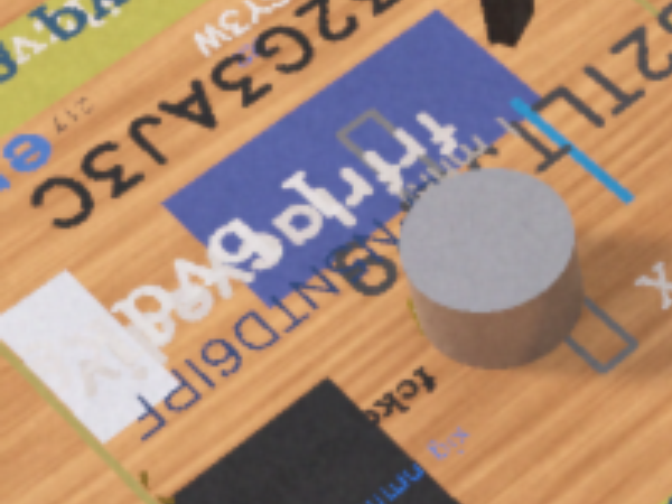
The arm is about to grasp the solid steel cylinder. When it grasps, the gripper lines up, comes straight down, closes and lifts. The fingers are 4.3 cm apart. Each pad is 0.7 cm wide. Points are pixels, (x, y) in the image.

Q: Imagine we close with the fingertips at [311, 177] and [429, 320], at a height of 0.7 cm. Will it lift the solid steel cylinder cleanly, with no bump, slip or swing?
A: No
